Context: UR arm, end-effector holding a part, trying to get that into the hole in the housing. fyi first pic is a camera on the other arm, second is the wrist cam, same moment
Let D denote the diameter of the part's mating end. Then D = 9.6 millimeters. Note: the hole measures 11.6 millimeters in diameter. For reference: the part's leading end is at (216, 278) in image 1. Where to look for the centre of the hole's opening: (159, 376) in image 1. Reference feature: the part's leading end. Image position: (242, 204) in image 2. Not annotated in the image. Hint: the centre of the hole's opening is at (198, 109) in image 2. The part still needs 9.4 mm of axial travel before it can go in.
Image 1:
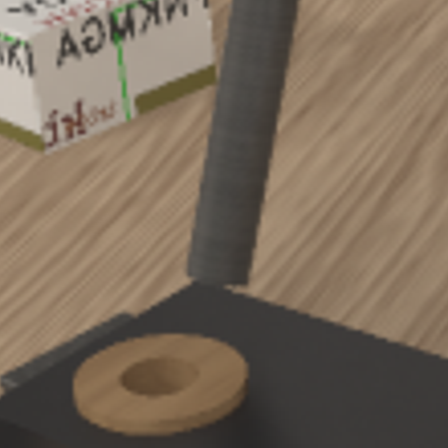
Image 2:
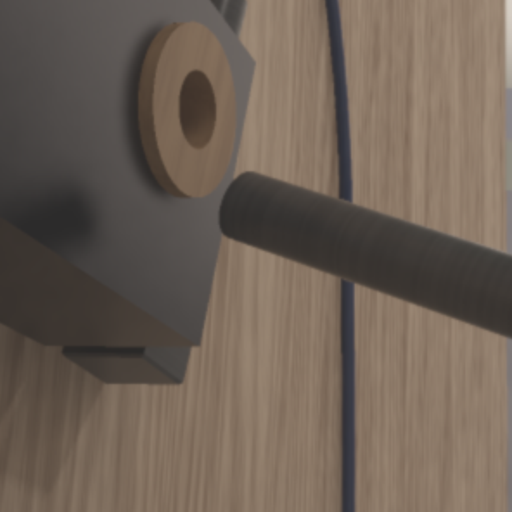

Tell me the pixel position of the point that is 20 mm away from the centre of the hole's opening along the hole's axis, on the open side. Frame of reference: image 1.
(144, 254)
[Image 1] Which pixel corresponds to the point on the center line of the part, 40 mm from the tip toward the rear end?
(263, 14)
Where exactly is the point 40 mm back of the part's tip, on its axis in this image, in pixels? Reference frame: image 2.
(505, 294)
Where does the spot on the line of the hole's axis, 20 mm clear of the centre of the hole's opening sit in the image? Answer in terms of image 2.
(329, 103)
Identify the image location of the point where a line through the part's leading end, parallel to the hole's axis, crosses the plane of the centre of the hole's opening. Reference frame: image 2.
(178, 206)
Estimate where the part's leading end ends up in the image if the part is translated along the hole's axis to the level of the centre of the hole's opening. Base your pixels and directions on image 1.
(223, 333)
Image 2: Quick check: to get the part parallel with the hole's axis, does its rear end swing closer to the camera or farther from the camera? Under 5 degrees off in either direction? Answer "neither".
Farther
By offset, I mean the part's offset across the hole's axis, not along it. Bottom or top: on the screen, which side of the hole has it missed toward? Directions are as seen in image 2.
bottom
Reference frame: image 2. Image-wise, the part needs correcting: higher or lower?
Higher
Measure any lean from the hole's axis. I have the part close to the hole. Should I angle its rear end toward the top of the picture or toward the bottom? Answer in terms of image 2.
Top
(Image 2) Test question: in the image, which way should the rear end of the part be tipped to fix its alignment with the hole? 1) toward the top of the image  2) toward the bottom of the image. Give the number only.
1
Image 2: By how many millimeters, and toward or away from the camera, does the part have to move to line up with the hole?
6.1 mm away from the camera.
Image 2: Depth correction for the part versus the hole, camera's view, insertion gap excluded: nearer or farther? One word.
farther
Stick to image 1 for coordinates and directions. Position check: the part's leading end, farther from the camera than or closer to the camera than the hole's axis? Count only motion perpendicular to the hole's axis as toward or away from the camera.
Farther
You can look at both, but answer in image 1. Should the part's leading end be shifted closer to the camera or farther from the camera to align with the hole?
Closer
